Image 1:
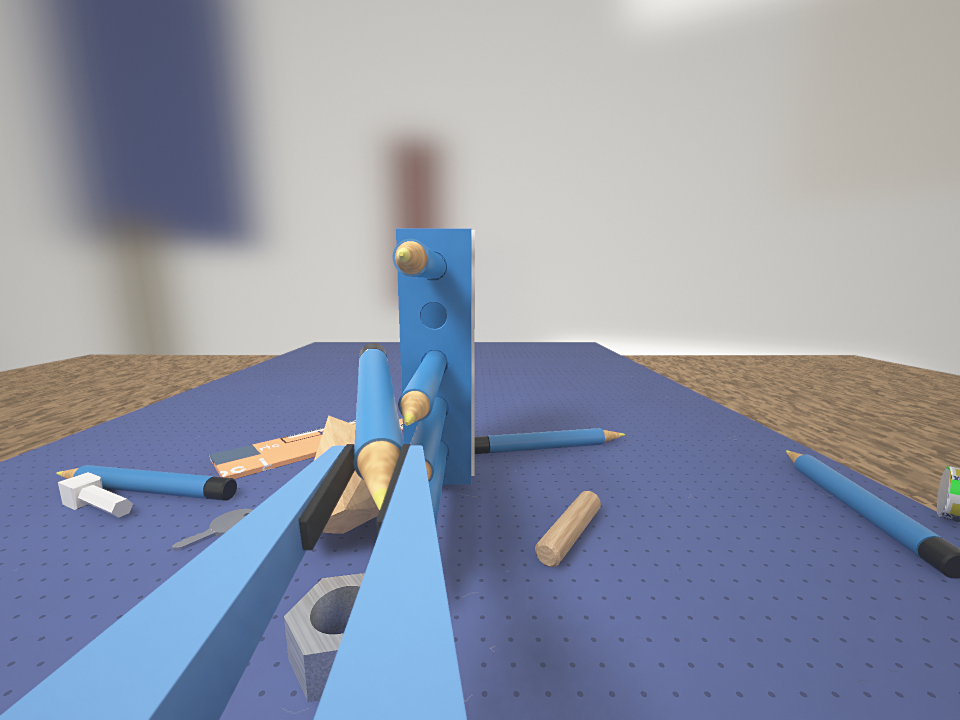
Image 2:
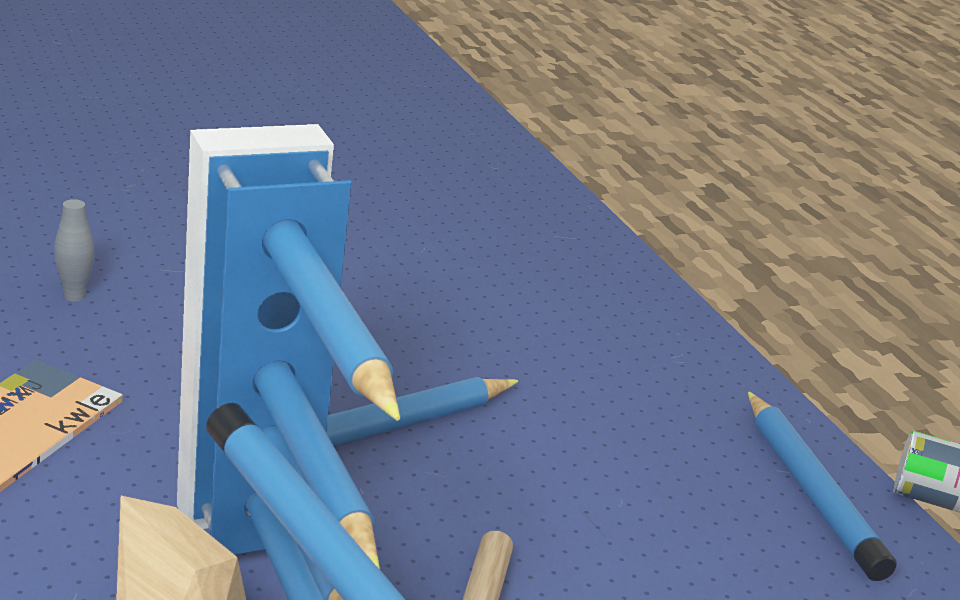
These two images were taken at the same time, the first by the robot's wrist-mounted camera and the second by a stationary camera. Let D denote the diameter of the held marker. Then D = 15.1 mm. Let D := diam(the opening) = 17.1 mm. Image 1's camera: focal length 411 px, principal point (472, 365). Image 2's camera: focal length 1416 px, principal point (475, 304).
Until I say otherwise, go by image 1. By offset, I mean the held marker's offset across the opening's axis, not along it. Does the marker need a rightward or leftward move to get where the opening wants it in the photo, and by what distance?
Rightward, 31.3 mm
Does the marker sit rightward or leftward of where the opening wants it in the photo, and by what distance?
Leftward, 31.3 mm
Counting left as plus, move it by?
-31.3 mm
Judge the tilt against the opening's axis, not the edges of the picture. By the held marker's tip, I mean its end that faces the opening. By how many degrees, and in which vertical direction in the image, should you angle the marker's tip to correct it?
5° down
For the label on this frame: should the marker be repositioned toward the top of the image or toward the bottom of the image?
Top
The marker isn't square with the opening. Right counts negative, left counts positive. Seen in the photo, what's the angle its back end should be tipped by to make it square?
14°
